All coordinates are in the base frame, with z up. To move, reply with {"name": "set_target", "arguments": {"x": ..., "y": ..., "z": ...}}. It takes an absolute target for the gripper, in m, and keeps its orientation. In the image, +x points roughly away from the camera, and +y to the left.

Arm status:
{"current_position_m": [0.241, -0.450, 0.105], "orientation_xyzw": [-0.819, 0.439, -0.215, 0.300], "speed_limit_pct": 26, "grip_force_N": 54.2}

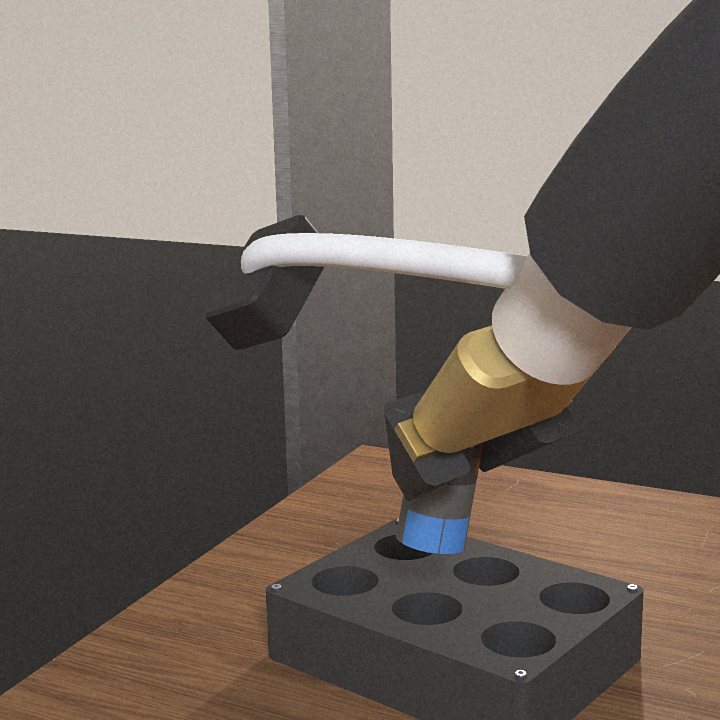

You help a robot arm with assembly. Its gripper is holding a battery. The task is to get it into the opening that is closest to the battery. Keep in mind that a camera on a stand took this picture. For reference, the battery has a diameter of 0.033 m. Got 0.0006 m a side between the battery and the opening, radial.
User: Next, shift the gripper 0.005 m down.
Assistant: {"name": "set_target", "arguments": {"x": 0.241, "y": -0.450, "z": 0.100}}
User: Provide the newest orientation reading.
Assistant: [-0.819, 0.439, -0.215, 0.300]
